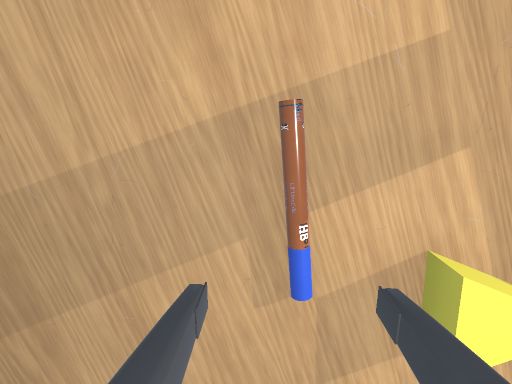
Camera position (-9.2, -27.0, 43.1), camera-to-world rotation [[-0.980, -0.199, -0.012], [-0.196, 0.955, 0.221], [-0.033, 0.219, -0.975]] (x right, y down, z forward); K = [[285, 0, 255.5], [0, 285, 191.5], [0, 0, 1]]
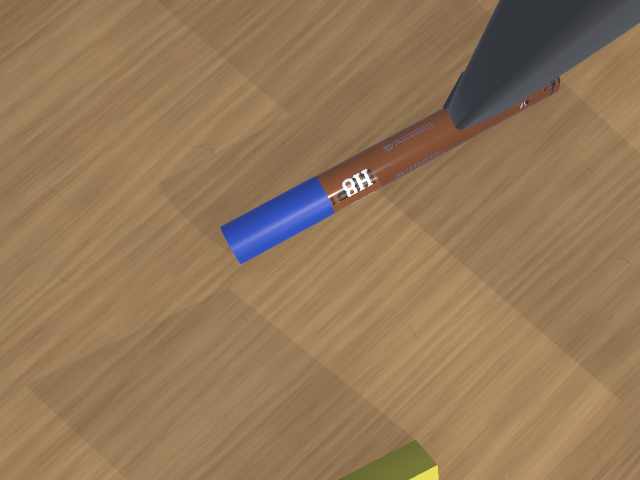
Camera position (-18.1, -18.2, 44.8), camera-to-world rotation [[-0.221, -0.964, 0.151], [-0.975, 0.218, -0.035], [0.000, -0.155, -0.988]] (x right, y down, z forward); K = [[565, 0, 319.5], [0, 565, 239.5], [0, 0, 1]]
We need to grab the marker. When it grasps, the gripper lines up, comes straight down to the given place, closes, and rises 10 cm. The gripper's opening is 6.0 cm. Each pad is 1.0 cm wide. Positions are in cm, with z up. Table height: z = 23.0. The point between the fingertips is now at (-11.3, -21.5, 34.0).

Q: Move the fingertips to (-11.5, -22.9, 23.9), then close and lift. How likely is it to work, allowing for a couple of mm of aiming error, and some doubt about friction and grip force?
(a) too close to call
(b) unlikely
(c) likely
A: a

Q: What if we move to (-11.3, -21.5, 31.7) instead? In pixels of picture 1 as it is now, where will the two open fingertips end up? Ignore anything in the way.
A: (218, 264) and (356, 267)

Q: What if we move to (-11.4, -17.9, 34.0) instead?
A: (194, 375) and (351, 380)

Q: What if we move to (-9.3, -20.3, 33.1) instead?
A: (157, 296) and (309, 299)

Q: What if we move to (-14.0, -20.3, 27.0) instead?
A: (270, 253) and (370, 255)

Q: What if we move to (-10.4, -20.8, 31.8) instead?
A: (196, 274) and (333, 277)

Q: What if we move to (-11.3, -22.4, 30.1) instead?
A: (226, 231) and (351, 233)

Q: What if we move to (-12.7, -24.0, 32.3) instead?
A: (260, 221) and (412, 224)

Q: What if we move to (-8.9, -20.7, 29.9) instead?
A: (175, 251) and (295, 254)
